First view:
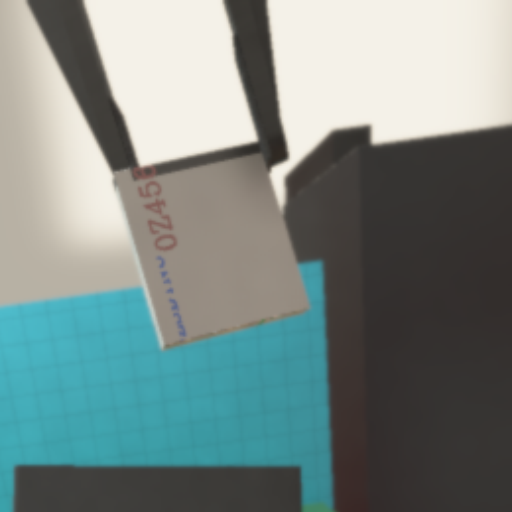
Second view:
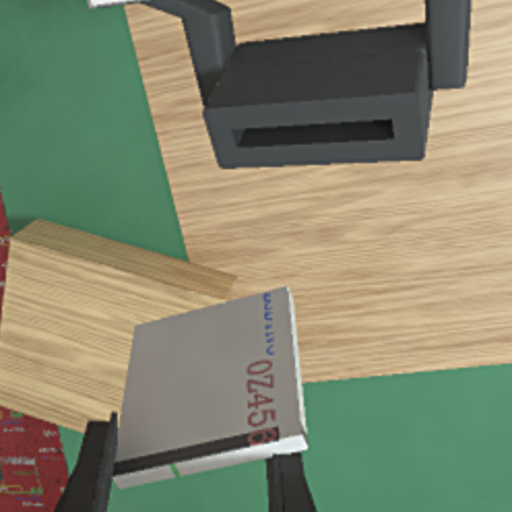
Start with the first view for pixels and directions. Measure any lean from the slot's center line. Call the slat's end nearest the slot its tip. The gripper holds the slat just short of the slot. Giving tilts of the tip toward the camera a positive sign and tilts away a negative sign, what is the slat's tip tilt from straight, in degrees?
-7°
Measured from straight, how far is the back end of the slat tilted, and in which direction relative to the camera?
7°, toward the camera
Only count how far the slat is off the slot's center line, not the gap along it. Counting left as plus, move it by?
16 mm
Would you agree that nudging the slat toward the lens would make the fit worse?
No
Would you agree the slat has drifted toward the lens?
No
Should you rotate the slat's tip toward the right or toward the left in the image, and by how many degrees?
Toward the left, 16°
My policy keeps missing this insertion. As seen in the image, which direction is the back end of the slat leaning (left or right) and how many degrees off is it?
Left, 16 degrees
